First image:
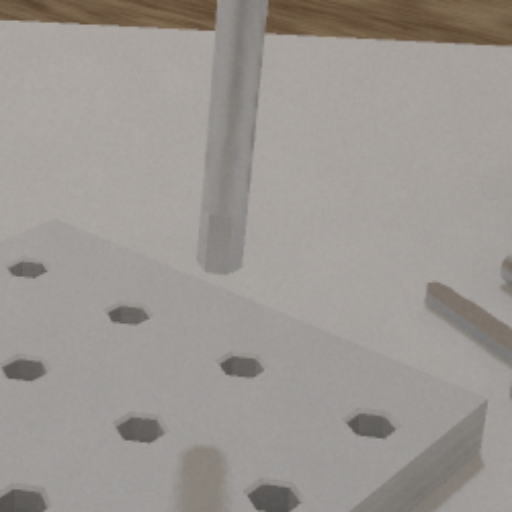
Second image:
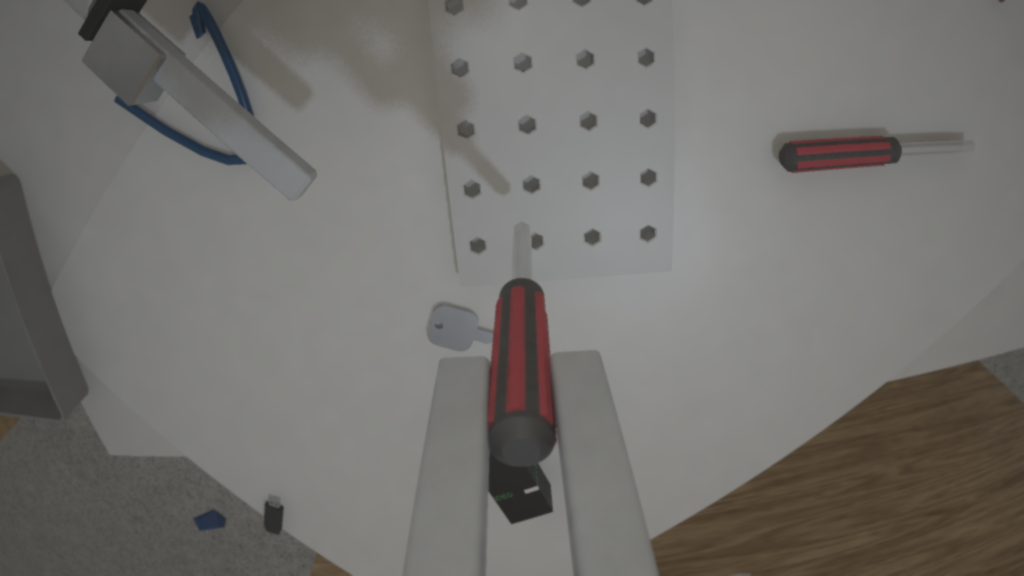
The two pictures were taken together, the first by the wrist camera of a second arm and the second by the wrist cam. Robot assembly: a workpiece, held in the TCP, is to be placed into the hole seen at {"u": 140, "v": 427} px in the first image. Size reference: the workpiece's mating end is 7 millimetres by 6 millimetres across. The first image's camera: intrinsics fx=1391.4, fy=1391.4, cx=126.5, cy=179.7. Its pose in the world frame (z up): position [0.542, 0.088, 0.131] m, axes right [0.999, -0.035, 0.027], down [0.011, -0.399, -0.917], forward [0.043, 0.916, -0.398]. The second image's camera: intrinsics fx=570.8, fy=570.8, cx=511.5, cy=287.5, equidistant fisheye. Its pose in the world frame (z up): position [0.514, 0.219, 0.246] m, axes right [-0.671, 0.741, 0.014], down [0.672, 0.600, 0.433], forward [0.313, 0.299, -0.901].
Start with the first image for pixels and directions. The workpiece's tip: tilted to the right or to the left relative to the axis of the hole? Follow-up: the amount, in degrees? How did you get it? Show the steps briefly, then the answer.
Tip at (219, 266)
30 mm back along its center line: (235, 79)
If it were straight, that would be at (230, 78)
The difference has a component of 5.4 px to the right
At about 7.07 px/mm, that's 5.4 / 7.07 = 0.8 mm
Its tail end leans asin(0.8 / 30) = 2° that way, so its tip points to the left
Answer: Left, 2 deg
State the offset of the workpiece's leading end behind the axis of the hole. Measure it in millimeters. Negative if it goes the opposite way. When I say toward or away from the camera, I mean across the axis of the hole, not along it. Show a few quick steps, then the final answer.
The first image: tip at (219, 266), hole at (140, 427)
The second image: tip at (522, 229), hole at (531, 184)
Let g be the gap along the axis, d the offset away from the first image's camera, and s the offset to the right in the first image
s ≈ 10.8 mm
In the first image it looks 24.2 mm out along the axis: 0.83 g + 0.55 d - 0.02 s = 24.2
In the second image it looks 16.4 mm out along the axis: 0.27 g + 0.81 d + 0.52 s = 16.4
Solving: g = 26.4 mm, d = 4.5 mm
Answer: +4.5
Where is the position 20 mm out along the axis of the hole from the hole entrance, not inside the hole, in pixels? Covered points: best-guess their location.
(144, 313)
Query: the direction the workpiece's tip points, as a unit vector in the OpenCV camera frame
[-0.05, 0.91, 0.42]
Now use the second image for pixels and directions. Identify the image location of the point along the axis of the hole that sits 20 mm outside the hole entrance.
(533, 198)
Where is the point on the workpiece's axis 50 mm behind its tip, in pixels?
(521, 284)
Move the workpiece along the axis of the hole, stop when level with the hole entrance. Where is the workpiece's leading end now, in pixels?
(520, 208)
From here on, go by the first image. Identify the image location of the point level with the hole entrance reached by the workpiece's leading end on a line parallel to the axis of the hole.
(210, 414)
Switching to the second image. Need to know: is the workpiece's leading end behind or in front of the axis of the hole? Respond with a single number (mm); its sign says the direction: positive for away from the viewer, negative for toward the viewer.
+10.1
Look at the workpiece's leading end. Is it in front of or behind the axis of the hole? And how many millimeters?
Behind, 10.1 mm
